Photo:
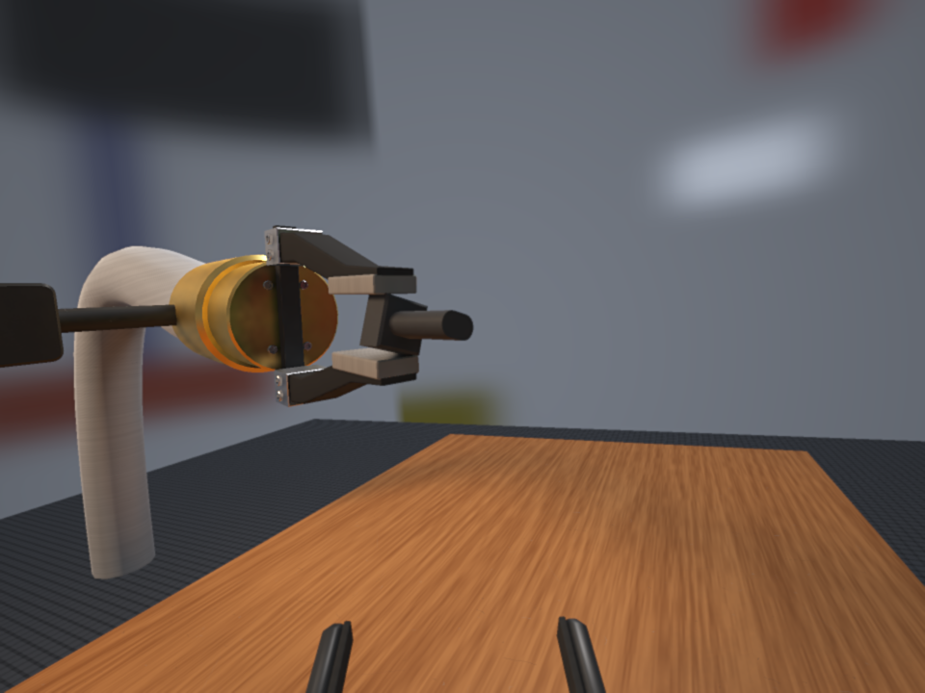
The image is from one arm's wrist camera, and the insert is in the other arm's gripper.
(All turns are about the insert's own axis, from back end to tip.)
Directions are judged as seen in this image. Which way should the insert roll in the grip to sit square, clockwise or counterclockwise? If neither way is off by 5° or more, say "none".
Counterclockwise

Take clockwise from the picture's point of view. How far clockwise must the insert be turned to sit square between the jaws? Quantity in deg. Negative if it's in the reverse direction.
-16

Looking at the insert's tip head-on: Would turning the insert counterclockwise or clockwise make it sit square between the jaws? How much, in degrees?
Counterclockwise, 16°
